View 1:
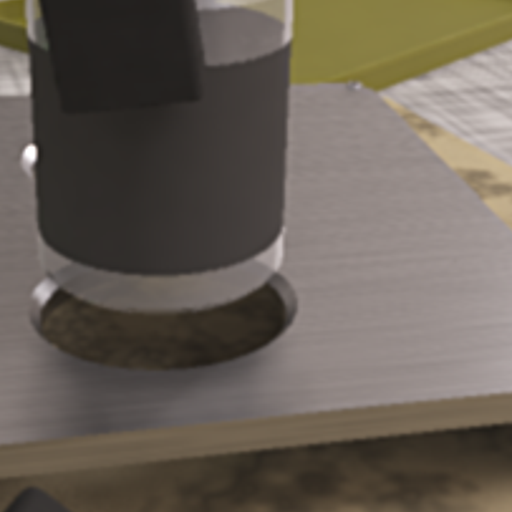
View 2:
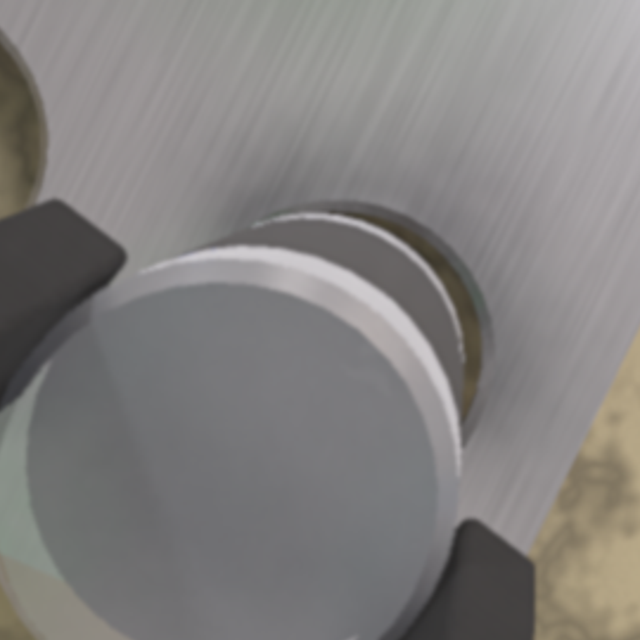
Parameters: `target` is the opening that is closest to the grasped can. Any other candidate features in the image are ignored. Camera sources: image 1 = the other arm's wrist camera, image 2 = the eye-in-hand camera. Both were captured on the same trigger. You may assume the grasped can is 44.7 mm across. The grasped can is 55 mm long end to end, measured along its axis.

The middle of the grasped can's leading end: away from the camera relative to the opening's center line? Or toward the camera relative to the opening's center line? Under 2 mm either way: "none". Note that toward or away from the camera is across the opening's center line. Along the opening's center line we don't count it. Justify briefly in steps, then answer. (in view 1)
View 1: leading end at (162,260), opening at (164,300)
View 2: leading end at (314,360), opening at (337,356)
Let g be the gap along the axis, d the offset away from view 1's camera, and s the offset to the right in view 1
s ≈ -0.4 mm
In view 1 it looks 7.5 mm out along the axis: 0.89 g + 0.46 d = 7.5
In view 2 it looks -2.5 mm across the axis (right is positive): -1.0 d - 0.02 s = -2.5
Solving: g = 7.1 mm, d = 2.5 mm
=> Away
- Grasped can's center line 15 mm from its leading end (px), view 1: (161,186)
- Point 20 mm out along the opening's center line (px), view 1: (163,202)
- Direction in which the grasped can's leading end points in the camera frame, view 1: [-0.04, 0.92, 0.39]
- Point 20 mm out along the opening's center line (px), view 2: (315,389)
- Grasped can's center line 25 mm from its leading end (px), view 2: (282,407)
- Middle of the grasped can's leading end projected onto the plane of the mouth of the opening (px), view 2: (323,350)
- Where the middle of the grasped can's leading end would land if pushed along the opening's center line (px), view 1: (162,294)
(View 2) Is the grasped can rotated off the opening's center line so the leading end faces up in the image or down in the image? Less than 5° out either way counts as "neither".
neither
